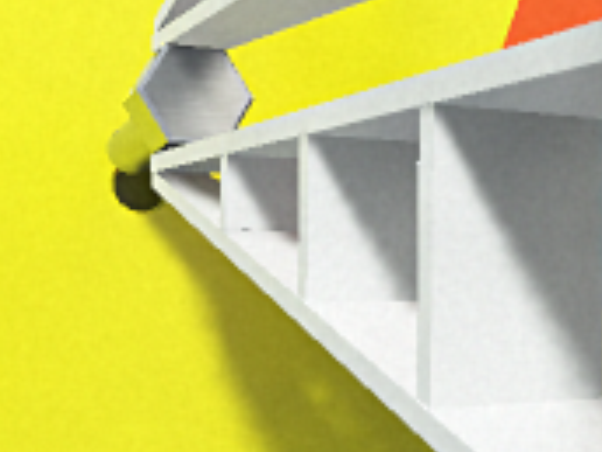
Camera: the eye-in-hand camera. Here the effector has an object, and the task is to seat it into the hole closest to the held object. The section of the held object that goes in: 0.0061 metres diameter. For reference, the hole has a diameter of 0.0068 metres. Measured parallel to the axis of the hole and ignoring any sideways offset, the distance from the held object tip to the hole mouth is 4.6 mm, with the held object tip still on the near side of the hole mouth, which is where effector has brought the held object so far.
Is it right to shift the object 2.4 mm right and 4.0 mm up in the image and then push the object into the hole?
No. That move goes the wrong way. Tilt the object's back end 5° down in the image, pivoting on its tip. Move the object 2.4 mm right and 4.0 mm down in the image. Then guide it straight in.
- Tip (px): [131, 150]
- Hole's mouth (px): [141, 185]
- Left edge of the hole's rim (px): [114, 184]
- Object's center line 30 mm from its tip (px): [198, 93]
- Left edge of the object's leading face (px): [106, 148]
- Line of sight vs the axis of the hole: 15°
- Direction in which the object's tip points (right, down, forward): [-0.56, 0.14, 0.82]
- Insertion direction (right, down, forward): [-0.57, 0.04, 0.82]
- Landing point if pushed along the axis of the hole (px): [122, 154]
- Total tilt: 5°
